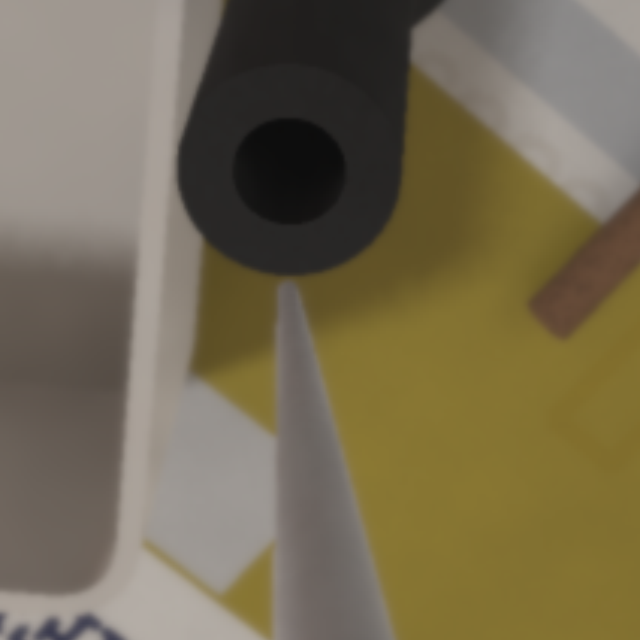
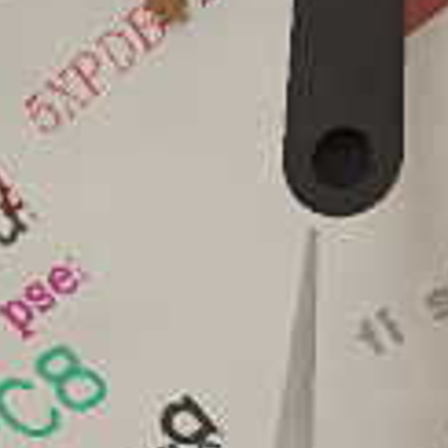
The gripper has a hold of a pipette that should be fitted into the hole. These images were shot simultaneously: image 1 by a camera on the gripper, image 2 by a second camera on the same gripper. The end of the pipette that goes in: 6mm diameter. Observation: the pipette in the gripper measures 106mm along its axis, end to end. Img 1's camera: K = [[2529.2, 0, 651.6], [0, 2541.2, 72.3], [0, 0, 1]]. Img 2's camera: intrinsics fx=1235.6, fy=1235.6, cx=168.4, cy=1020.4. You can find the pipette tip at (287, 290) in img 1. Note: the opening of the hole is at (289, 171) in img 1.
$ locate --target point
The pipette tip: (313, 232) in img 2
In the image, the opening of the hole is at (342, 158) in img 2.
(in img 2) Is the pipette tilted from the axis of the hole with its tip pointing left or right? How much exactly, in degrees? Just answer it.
1.9° right

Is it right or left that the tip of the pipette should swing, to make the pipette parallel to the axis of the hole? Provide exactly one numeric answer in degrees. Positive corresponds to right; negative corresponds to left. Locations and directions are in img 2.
-1.9

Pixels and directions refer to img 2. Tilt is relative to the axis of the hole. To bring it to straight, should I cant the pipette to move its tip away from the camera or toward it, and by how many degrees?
Tip away from the camera, 6.3°
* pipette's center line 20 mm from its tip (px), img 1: (306, 439)
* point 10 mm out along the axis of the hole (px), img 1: (278, 228)
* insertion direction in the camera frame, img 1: [-0.07, -0.30, 0.95]
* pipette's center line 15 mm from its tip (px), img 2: (303, 339)
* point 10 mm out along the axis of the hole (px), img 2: (340, 216)
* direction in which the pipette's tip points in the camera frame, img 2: [0.10, -0.96, 0.27]
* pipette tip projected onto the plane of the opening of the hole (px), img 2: (317, 158)
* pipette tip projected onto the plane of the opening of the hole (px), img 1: (301, 214)

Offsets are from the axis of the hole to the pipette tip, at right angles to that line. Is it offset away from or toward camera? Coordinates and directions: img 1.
Away

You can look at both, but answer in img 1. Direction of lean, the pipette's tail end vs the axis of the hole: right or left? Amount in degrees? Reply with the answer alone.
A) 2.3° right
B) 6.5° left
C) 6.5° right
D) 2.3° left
C

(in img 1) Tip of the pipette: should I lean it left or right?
Right.
